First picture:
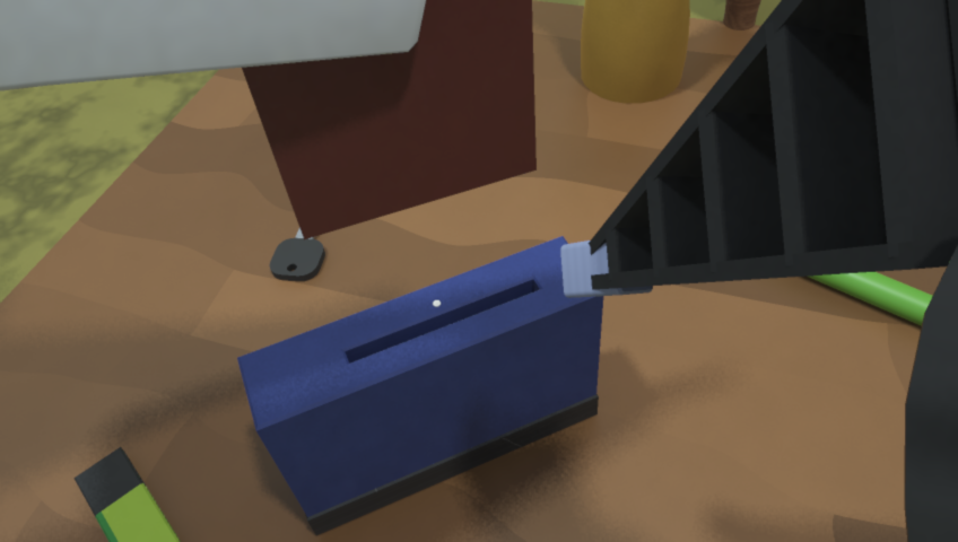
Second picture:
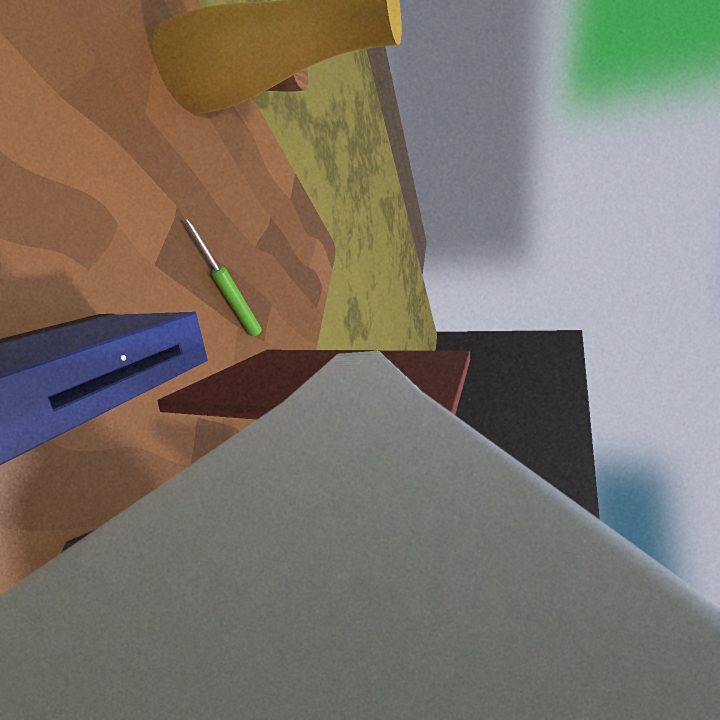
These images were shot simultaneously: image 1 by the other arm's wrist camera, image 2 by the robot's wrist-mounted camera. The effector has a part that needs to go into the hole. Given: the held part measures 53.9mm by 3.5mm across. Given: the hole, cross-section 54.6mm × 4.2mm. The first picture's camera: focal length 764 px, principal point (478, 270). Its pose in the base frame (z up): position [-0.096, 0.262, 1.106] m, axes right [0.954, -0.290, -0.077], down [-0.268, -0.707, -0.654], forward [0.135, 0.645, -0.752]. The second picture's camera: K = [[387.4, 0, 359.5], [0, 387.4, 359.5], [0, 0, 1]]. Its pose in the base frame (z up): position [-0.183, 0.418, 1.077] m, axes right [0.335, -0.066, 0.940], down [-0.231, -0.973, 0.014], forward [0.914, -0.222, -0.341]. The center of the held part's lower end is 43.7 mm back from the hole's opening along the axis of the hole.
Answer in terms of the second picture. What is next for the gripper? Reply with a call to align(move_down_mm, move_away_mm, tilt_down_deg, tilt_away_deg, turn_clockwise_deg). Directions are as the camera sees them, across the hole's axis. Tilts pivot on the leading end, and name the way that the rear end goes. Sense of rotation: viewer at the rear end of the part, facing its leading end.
align(-0.1, 0.2, 0, 0, -4)
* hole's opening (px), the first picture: (444, 318)
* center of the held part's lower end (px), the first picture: (421, 199)
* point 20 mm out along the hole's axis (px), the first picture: (435, 269)
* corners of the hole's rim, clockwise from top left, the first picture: (344, 350), (533, 277), (540, 288), (348, 362)
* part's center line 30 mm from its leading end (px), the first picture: (400, 87)
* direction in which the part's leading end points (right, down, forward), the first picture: [0.08, 0.65, 0.75]
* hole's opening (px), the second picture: (127, 371)
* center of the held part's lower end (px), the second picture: (222, 375)
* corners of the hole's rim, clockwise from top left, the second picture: (49, 397), (179, 344), (182, 353), (54, 409)
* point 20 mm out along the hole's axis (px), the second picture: (168, 373)
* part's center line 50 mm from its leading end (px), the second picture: (363, 379)
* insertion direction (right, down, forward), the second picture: [-0.94, -0.01, 0.34]
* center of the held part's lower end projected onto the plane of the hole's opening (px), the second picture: (126, 371)
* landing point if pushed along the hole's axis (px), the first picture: (443, 318)
